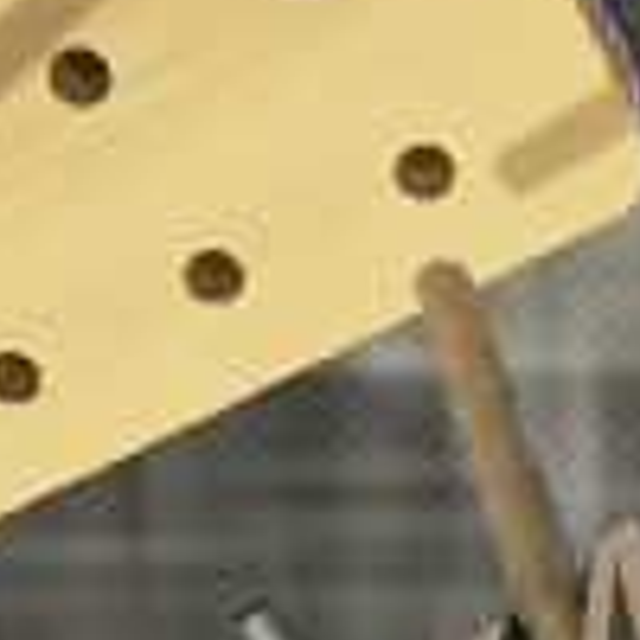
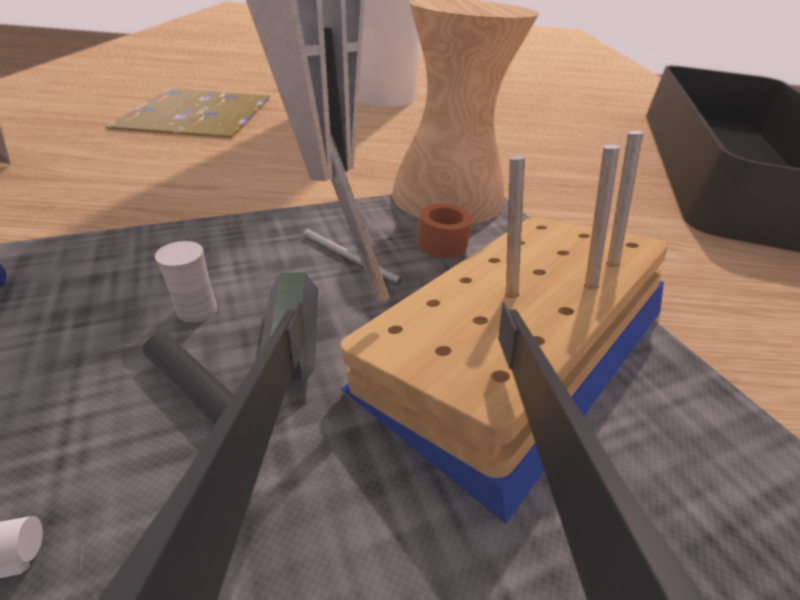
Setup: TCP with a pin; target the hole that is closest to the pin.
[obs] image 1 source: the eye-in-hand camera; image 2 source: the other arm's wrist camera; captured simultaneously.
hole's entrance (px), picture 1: [424, 172]
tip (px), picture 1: [442, 283]
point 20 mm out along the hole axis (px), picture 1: [420, 279]
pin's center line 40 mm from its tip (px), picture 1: [547, 582]
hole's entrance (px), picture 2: [395, 329]
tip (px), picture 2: [382, 298]
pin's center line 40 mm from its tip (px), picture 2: [340, 182]
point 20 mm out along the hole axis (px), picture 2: [388, 276]
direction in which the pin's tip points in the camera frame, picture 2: [0.28, 0.80, 0.53]
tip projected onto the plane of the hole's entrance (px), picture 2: [386, 322]
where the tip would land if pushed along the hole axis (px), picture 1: [443, 231]
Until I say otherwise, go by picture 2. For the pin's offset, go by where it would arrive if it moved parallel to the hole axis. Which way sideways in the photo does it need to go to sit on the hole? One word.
right
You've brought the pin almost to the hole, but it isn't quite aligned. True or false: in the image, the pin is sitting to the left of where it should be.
True
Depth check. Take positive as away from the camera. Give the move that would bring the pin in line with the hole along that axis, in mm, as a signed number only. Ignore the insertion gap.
-5
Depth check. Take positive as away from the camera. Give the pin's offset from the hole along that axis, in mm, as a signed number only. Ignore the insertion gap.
+5
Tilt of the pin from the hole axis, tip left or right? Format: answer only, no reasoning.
right
